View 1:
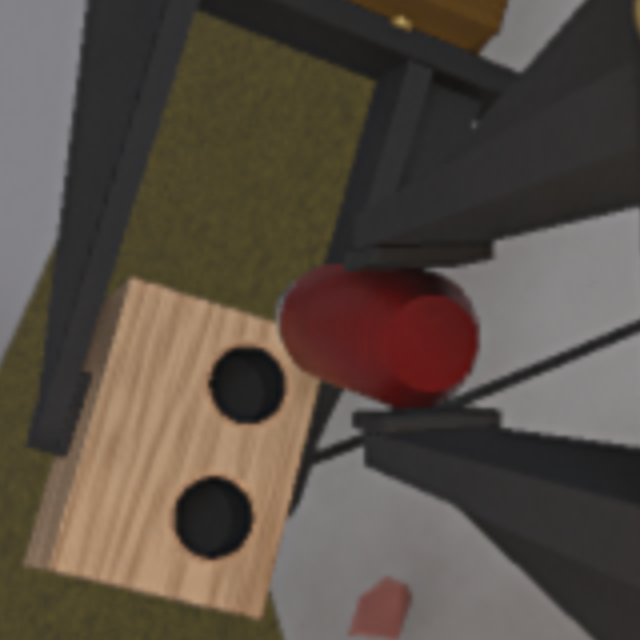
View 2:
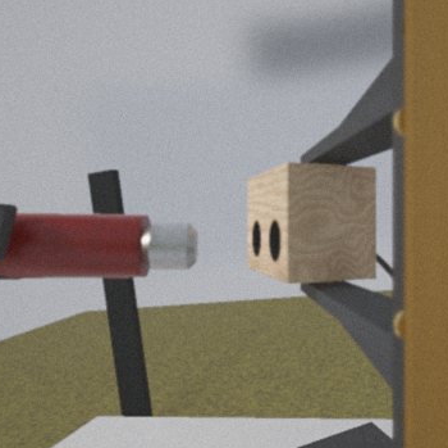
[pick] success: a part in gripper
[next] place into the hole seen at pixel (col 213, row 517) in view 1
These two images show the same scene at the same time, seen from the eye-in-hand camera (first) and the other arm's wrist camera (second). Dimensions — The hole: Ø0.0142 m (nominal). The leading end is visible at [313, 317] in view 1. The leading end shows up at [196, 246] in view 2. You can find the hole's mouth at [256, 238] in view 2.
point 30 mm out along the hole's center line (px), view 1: [265, 515]
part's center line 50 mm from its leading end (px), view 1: [417, 340]
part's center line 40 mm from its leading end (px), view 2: [47, 245]
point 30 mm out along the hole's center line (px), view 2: [175, 239]
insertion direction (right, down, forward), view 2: [0.93, 0.00, 0.38]
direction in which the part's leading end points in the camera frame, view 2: [0.99, 0.01, 0.16]
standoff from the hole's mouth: 26.7 mm
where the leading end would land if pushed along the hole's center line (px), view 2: [282, 244]
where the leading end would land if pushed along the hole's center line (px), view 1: [264, 339]

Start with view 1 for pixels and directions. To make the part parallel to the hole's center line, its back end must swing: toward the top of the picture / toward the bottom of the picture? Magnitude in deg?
up, 11 deg

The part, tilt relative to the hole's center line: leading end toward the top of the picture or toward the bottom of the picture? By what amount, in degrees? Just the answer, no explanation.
up, 11 deg

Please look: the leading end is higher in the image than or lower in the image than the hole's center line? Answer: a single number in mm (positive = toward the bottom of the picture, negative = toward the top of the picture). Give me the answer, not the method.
-27.8

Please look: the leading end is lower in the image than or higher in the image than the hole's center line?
higher

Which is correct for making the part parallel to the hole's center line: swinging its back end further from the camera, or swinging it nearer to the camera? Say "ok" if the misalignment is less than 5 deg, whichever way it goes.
further

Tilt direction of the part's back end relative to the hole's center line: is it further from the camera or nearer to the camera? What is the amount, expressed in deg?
nearer, 7 deg

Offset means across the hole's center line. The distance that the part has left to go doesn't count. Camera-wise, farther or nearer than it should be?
Farther

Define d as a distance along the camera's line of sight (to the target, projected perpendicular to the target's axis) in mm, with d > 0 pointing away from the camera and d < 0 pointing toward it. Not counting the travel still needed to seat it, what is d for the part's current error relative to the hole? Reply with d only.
17.1

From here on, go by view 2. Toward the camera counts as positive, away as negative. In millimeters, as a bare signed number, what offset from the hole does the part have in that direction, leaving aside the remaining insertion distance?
32.5

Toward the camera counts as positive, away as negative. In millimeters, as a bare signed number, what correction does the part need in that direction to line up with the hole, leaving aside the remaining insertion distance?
-32.5
